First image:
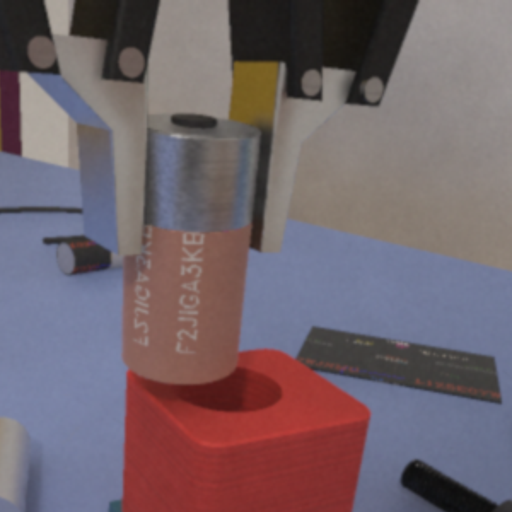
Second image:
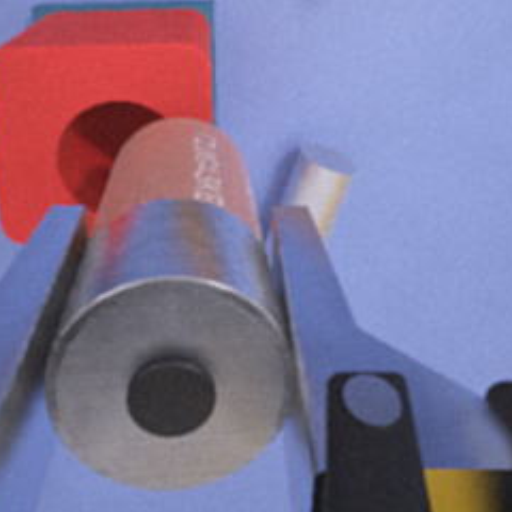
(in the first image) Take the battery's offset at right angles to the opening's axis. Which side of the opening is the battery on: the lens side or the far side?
the lens side
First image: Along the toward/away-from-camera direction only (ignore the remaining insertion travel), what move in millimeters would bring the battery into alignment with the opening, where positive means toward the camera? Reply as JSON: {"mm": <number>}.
{"mm": -6.0}
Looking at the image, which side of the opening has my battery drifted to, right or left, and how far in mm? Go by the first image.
Left, 11.2 mm
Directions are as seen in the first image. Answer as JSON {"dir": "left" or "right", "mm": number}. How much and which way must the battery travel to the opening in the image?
{"dir": "right", "mm": 11.2}
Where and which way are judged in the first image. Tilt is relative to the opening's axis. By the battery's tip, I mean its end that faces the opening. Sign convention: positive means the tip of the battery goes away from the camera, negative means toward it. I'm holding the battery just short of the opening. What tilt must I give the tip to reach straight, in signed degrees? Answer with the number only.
-4
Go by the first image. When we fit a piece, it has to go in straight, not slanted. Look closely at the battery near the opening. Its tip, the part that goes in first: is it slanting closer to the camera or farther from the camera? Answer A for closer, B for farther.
B
